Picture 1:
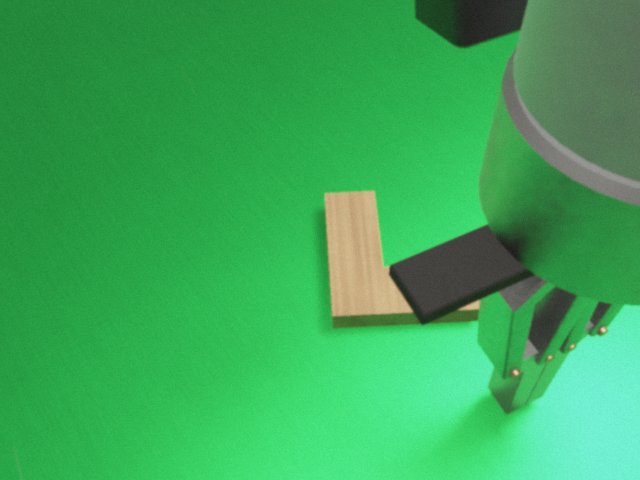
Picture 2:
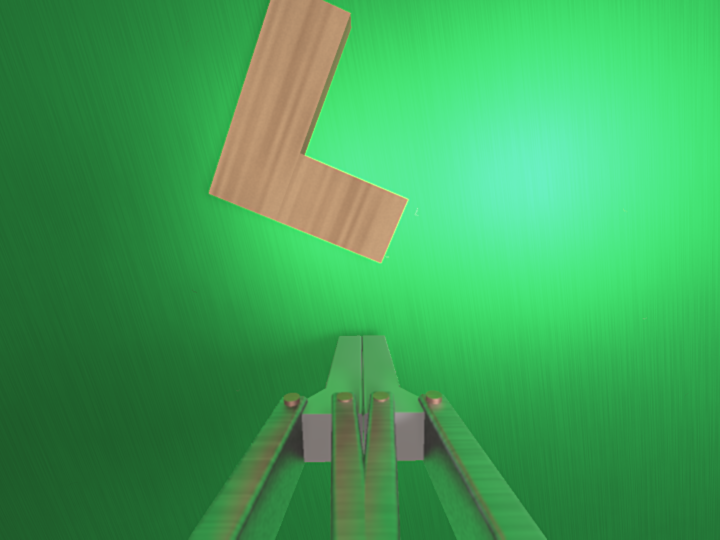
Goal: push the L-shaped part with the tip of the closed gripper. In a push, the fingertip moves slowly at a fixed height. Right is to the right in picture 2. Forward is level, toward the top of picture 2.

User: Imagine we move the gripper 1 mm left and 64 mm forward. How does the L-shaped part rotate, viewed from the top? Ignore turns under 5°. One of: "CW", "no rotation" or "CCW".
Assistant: CCW

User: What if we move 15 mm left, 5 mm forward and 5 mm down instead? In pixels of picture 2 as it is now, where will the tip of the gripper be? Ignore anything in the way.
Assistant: (328, 336)

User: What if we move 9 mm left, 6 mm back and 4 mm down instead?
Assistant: (342, 362)
